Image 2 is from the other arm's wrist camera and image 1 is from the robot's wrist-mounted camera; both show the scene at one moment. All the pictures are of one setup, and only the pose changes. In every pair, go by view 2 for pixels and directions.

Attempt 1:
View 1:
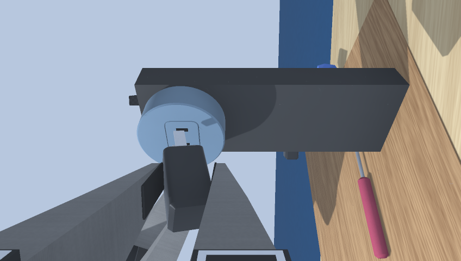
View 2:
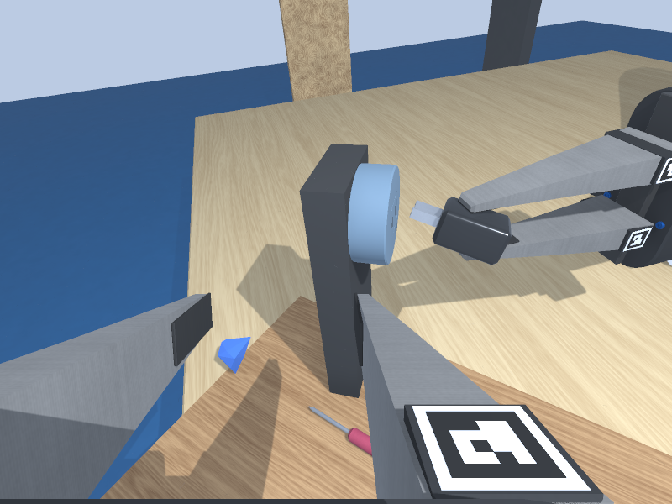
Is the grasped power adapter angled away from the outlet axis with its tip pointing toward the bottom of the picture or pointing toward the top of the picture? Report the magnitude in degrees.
16 degrees up
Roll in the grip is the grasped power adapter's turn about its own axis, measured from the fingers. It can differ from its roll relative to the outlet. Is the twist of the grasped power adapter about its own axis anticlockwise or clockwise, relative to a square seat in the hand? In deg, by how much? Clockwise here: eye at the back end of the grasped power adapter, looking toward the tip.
11 degrees clockwise
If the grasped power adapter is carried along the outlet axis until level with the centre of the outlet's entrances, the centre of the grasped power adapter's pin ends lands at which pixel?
[395, 207]
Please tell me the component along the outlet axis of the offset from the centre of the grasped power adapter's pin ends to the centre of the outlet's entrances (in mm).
10

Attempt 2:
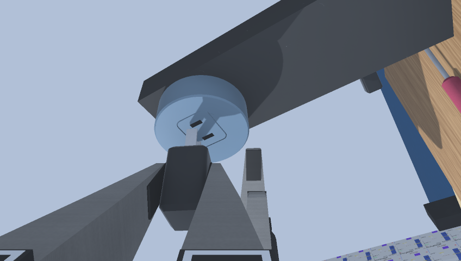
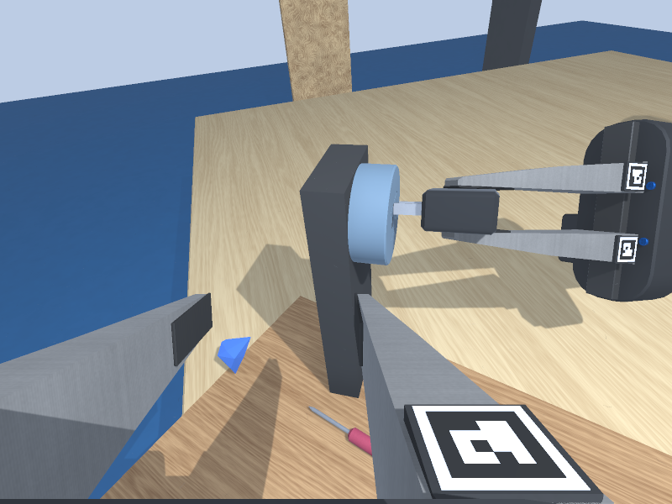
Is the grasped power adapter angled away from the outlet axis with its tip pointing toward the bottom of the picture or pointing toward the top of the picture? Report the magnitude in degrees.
2 degrees down
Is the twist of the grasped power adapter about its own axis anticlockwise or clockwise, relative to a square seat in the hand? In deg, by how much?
5 degrees anticlockwise
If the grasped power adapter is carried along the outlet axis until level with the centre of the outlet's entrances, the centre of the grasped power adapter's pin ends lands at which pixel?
[394, 207]
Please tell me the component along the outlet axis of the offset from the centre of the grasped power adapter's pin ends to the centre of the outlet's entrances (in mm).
1
